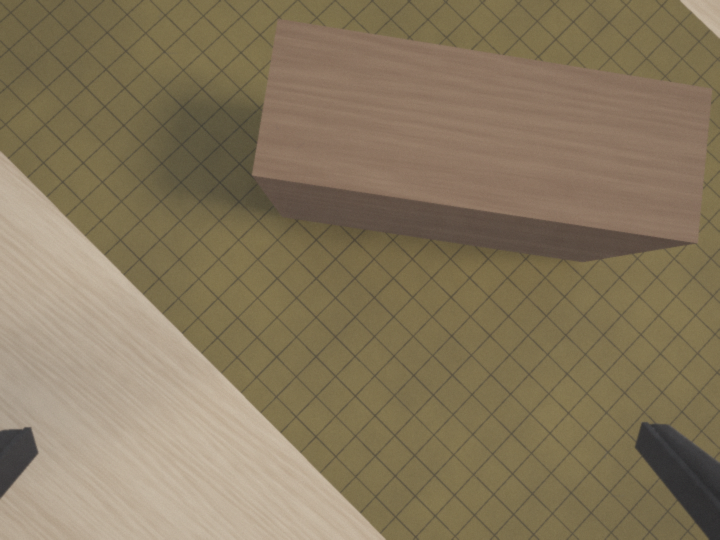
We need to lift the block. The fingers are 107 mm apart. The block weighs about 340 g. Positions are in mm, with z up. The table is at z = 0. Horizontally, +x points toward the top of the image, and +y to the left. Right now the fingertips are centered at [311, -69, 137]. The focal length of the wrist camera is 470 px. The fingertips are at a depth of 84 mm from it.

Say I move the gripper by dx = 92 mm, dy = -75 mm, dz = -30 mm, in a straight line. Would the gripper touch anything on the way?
No

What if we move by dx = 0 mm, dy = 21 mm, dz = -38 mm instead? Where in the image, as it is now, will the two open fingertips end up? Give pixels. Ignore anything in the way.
[49, 396] and [468, 393]
